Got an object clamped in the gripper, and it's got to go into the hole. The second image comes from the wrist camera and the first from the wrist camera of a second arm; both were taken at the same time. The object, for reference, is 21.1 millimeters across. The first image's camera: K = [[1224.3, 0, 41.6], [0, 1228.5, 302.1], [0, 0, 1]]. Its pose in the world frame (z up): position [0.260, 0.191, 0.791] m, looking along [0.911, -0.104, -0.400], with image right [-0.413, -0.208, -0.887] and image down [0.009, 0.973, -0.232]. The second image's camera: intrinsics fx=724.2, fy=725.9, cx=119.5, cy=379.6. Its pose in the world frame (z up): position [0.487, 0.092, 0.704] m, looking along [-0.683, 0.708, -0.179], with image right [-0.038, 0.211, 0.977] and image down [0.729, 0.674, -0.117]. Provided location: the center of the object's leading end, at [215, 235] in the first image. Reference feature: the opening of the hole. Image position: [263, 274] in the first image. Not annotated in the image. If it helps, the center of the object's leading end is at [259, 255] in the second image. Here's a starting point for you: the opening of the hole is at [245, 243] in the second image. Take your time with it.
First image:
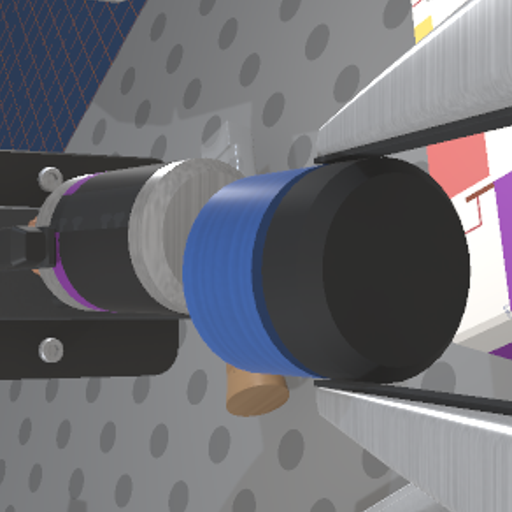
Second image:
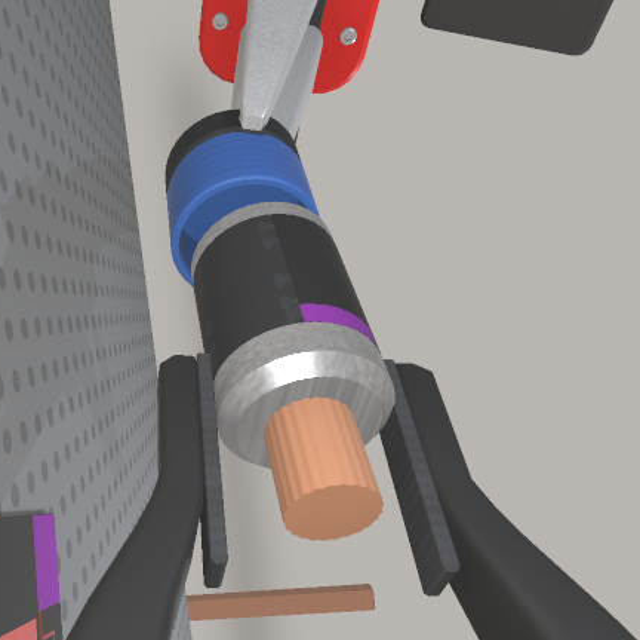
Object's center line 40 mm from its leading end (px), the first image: [66, 244]
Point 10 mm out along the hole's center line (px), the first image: [217, 276]
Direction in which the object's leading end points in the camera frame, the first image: [0.48, 0.01, -0.88]
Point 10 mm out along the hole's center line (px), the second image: [253, 281]
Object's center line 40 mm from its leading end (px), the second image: [320, 469]
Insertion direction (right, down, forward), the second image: [0.00, -0.72, 0.69]
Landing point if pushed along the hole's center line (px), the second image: [251, 216]
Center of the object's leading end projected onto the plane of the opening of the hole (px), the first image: [263, 231]

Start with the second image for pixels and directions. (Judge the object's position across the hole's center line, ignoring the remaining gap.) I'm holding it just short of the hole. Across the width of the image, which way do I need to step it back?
To the left.

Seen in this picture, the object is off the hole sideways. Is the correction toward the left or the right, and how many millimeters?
Toward the left, 1.7 mm

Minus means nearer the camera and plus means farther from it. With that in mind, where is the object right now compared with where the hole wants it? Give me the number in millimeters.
-5.1 mm

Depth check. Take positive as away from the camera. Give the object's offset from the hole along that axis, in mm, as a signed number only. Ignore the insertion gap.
-5.1

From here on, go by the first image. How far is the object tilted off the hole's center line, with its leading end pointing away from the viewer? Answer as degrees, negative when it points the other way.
2

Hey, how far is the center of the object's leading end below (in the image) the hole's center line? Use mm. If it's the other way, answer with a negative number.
-5.3

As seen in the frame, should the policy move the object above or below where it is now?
Below
